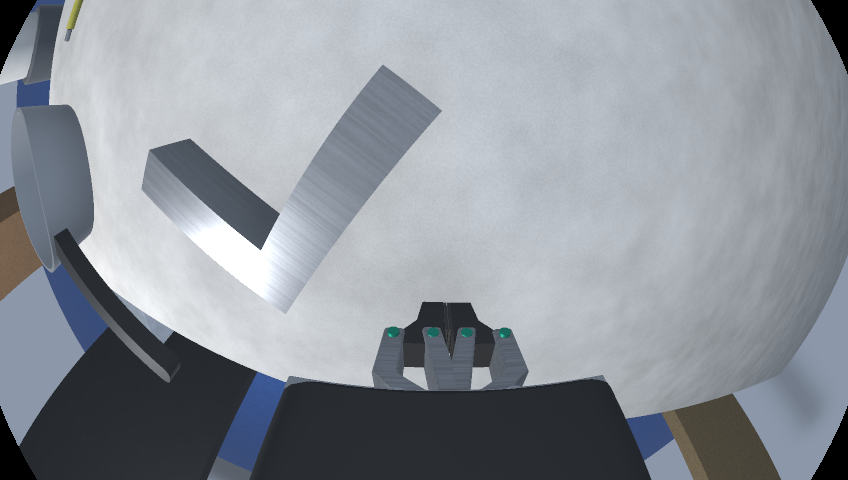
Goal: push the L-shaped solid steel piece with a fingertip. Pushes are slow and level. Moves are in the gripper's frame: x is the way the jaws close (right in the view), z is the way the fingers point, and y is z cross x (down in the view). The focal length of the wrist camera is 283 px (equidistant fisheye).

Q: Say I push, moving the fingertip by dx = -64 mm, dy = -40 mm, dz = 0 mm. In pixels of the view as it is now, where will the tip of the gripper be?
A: (296, 232)

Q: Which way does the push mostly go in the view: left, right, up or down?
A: left

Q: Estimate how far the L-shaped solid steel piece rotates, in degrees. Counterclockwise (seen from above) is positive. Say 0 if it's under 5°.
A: -28

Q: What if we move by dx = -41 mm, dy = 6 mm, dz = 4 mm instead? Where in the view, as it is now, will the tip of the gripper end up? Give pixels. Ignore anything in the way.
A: (360, 314)

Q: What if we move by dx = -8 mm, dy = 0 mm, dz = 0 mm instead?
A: (429, 314)
